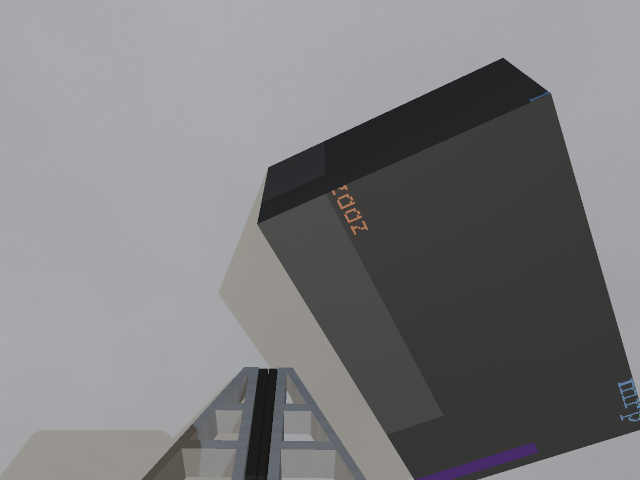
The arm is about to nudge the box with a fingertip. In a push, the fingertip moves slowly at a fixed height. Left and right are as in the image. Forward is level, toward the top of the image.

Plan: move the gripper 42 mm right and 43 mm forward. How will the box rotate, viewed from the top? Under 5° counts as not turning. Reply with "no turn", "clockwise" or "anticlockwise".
clockwise

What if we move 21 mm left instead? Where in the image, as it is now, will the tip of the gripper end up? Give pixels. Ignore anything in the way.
(183, 376)
